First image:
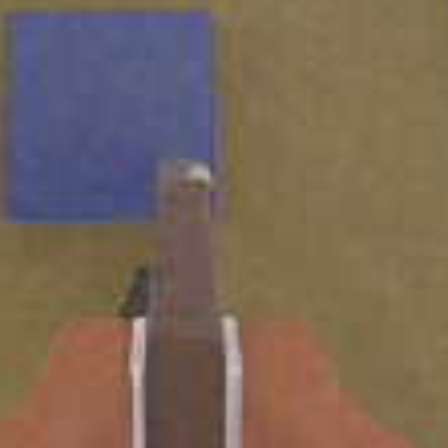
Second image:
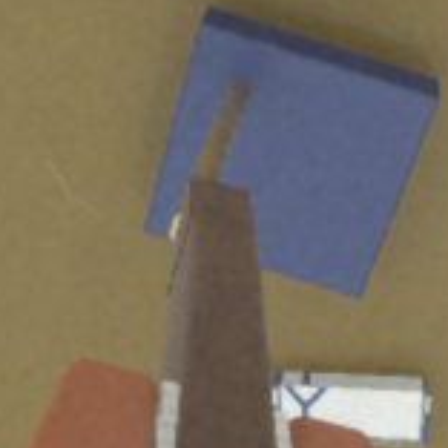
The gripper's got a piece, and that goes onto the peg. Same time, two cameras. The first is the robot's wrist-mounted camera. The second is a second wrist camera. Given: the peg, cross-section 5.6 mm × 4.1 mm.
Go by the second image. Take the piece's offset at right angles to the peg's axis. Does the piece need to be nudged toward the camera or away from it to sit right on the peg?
Away from it
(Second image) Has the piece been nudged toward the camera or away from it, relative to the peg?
Toward it
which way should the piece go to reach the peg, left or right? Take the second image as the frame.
left
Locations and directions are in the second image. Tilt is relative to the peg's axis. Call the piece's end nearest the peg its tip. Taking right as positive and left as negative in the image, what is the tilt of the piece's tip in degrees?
-5°
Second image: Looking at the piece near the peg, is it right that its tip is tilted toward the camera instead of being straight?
No
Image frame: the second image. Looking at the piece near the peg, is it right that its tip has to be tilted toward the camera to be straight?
Yes
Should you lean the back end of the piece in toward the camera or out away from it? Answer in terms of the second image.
away
